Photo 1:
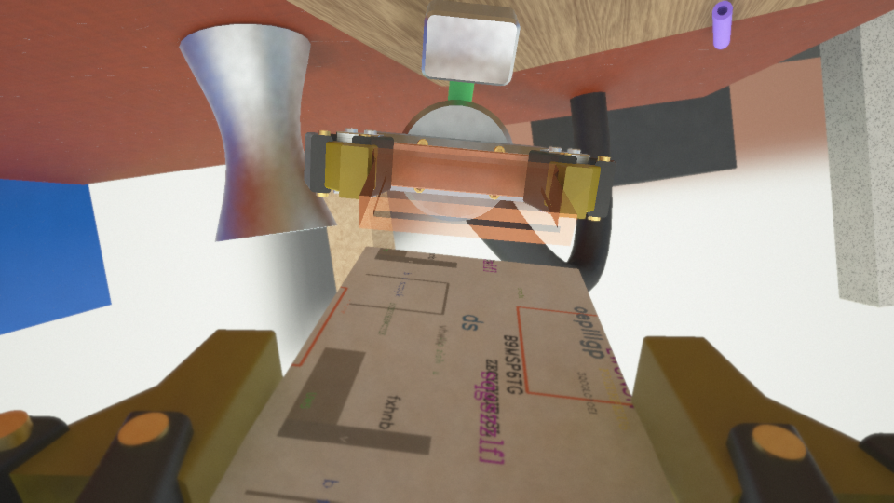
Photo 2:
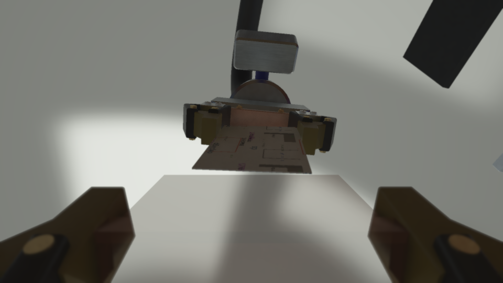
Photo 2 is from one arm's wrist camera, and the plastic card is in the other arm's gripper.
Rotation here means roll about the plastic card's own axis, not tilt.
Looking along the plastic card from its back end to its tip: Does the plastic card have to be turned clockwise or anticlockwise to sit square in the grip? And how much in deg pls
5° anticlockwise
